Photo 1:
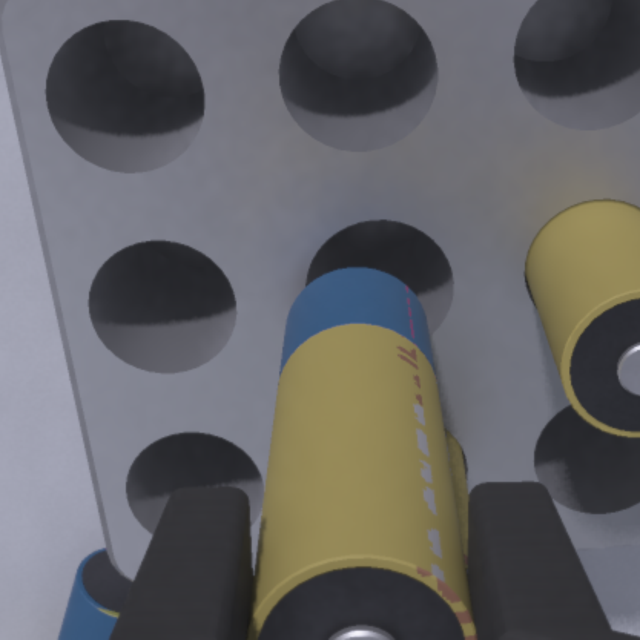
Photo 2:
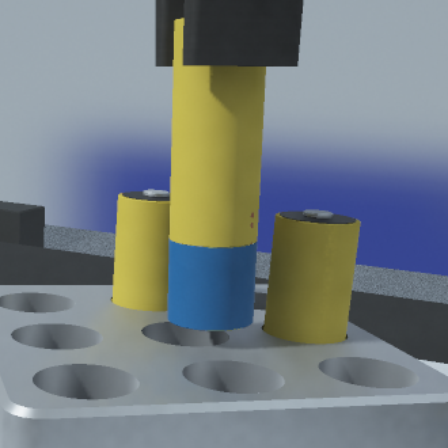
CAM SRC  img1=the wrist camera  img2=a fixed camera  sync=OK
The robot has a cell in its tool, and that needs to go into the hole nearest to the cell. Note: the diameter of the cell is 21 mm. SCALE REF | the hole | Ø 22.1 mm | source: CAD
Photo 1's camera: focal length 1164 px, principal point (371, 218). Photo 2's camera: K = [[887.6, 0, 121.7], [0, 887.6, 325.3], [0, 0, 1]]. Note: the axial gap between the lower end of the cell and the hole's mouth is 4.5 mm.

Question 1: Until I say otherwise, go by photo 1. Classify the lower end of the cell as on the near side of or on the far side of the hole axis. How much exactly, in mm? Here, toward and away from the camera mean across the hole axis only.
Far side, 5.0 mm

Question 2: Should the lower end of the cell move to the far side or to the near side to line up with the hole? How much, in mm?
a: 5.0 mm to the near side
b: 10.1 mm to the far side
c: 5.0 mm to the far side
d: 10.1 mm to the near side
a
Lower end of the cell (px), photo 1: (356, 333)
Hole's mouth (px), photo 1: (379, 288)
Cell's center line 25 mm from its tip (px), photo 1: (358, 415)
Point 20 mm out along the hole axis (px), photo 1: (383, 352)
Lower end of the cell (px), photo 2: (210, 320)
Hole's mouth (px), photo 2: (185, 333)
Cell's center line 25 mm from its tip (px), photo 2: (213, 219)
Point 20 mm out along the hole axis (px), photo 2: (191, 254)
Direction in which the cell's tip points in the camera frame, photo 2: [-0.01, 0.96, 0.27]
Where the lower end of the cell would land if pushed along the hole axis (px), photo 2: (208, 337)
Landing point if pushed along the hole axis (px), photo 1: (356, 319)
